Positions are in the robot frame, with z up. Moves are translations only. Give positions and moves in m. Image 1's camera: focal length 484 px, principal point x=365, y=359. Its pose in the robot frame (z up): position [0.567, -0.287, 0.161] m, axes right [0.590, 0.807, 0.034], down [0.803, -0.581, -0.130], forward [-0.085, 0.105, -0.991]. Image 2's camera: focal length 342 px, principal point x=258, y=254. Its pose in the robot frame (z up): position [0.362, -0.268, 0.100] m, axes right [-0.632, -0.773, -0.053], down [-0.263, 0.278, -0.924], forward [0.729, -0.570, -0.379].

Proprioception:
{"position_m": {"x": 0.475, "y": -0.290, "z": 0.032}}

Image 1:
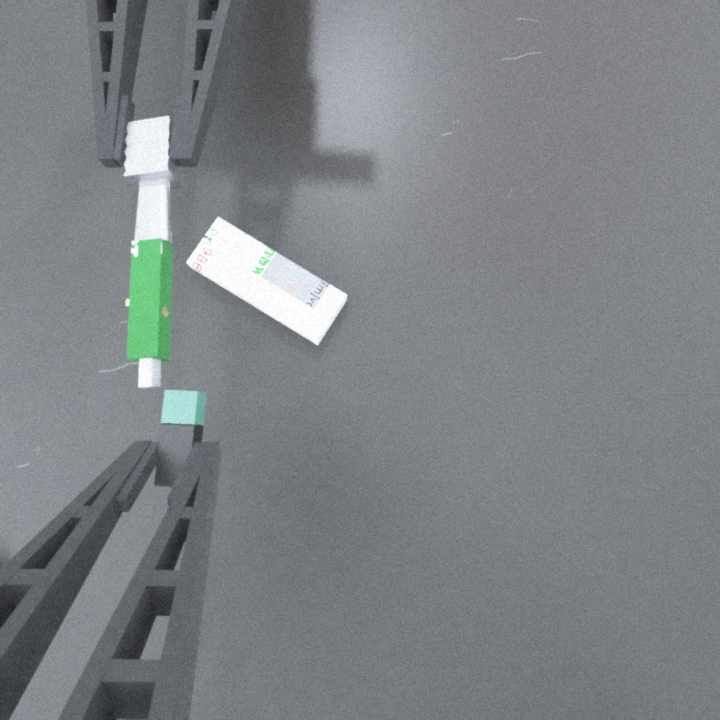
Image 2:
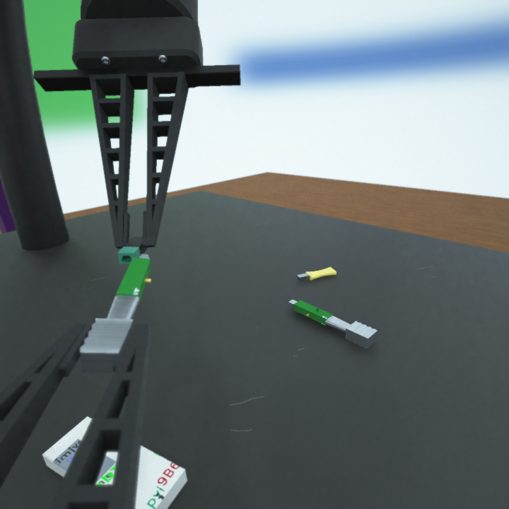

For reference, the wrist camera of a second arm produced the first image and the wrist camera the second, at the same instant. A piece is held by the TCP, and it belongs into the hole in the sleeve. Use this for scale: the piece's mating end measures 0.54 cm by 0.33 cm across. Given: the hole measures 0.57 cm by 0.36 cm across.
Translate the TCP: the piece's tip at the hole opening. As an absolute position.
{"x": 0.482, "y": -0.283, "z": 0.031}

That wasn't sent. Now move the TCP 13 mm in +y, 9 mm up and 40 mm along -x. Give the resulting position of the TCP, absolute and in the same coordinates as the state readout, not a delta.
{"x": 0.435, "y": -0.277, "z": 0.041}
